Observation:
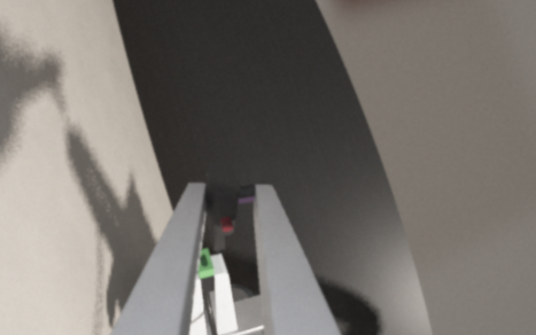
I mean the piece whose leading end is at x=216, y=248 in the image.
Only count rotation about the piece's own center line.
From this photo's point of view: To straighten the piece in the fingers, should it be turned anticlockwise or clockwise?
clockwise
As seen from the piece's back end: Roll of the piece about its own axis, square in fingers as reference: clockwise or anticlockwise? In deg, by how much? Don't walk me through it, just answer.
anticlockwise, 15°
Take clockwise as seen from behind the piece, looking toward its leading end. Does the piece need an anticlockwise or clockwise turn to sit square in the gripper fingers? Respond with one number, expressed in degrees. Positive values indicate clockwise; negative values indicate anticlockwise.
15
